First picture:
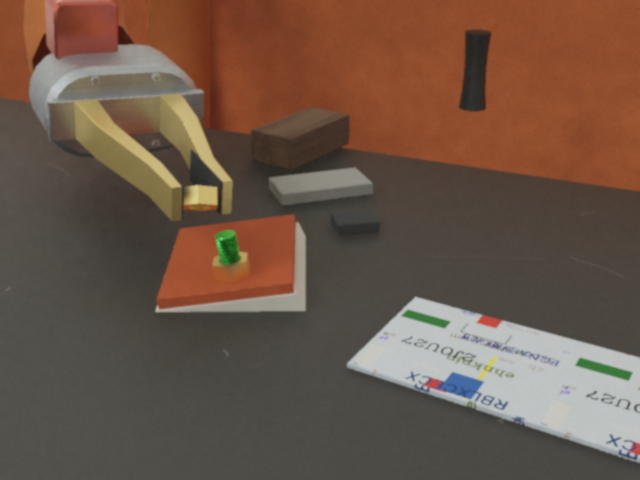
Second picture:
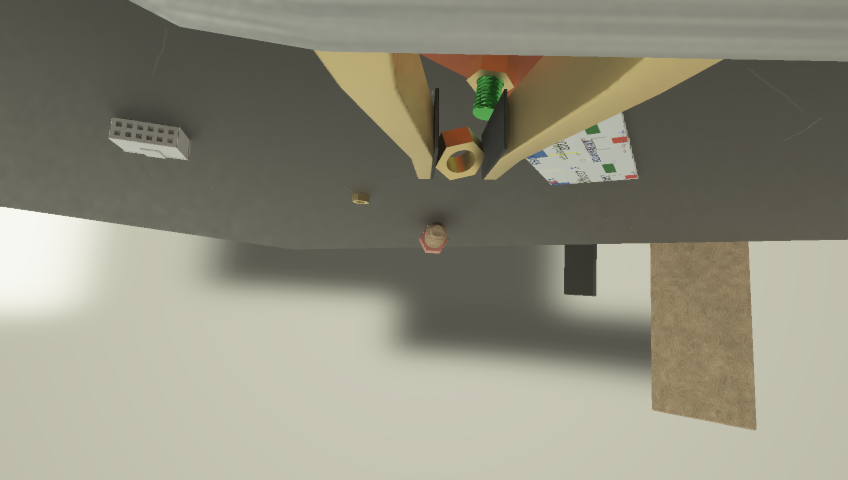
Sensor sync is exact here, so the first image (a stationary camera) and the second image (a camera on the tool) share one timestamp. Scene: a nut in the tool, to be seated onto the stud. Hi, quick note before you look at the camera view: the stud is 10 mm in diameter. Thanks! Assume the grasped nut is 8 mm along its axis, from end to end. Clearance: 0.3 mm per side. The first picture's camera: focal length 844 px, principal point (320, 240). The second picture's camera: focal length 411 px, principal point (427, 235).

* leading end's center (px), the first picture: (199, 207)
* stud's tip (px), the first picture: (225, 234)
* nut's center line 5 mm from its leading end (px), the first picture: (199, 196)
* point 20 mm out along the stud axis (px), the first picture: (217, 194)
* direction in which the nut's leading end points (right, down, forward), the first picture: [0.02, 0.99, -0.13]
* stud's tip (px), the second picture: (485, 114)
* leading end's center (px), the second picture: (455, 145)
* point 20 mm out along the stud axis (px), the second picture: (476, 163)
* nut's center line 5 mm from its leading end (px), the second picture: (458, 155)
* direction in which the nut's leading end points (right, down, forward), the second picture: [-0.18, -0.79, 0.59]
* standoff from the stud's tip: 15.6 mm
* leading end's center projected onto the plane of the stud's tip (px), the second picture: (462, 107)
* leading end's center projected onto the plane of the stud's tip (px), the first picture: (206, 238)

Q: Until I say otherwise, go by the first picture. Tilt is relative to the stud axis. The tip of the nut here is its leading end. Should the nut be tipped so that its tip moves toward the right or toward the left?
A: Its tip should move toward the right.

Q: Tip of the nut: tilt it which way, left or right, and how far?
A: 11° to the right

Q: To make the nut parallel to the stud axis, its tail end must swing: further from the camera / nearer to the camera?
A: nearer

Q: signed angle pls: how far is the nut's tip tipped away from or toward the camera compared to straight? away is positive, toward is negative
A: -31°

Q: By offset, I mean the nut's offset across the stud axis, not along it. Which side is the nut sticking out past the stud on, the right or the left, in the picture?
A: left

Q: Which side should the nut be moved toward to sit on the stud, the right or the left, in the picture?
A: right

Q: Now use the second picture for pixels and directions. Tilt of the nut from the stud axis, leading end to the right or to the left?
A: left

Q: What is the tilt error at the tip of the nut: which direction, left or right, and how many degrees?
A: Left, 20°

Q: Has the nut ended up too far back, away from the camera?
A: No

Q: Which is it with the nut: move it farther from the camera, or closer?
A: Move it farther from the camera, 2.7 mm.
